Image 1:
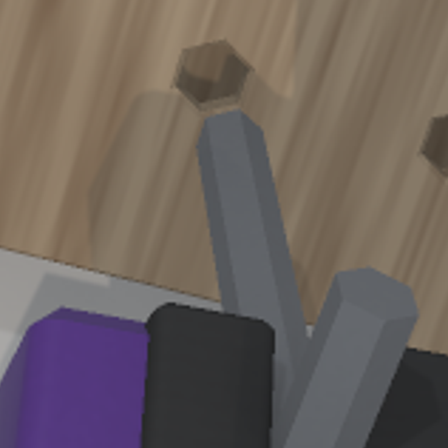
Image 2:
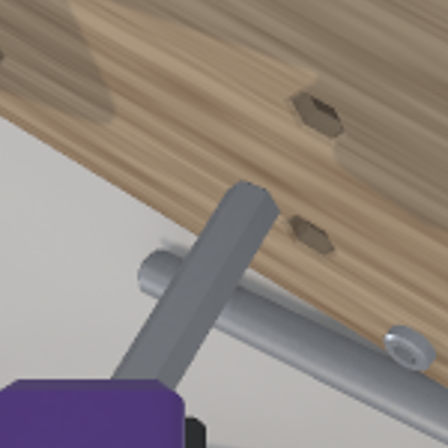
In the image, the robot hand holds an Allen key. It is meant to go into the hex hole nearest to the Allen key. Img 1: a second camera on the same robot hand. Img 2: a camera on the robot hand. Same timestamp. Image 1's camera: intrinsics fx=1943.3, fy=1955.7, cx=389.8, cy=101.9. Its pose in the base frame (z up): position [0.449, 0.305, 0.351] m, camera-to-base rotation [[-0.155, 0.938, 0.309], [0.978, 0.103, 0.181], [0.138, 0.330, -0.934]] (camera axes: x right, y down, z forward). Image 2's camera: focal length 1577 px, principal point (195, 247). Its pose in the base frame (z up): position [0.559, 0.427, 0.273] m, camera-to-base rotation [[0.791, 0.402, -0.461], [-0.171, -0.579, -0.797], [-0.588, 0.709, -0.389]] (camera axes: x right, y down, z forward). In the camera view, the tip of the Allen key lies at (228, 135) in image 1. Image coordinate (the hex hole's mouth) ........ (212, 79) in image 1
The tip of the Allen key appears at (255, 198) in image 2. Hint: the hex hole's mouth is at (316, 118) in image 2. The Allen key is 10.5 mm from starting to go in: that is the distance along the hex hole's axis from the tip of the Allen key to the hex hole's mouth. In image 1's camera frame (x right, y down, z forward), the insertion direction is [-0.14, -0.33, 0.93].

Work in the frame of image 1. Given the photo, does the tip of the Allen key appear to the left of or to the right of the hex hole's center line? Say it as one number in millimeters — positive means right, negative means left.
+0.5
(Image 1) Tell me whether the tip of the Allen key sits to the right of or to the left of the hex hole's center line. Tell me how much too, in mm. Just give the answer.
0.5 mm right
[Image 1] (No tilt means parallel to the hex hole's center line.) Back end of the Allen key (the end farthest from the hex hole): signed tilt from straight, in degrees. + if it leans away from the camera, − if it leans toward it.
10°
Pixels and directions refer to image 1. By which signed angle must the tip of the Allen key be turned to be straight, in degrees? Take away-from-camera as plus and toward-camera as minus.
+10°
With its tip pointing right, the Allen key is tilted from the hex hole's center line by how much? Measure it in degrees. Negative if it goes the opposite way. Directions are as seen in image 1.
-1
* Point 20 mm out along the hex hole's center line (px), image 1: (227, 170)
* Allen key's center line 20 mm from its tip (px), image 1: (258, 289)
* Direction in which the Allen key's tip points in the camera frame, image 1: [-0.17, -0.49, 0.86]
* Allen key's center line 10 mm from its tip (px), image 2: (202, 284)
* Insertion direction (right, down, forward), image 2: [0.59, -0.71, 0.39]
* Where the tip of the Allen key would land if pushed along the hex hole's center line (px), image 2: (322, 116)
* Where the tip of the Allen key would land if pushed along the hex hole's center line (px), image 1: (220, 90)
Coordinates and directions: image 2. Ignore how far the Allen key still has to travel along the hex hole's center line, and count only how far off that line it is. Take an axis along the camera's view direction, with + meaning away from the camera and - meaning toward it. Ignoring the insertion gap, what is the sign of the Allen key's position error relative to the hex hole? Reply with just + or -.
-
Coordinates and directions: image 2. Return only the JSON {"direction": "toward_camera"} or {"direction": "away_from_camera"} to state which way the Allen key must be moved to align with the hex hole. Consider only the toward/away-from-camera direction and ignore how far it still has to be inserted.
{"direction": "away_from_camera"}
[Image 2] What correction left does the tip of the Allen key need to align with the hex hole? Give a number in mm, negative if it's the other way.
+0.3
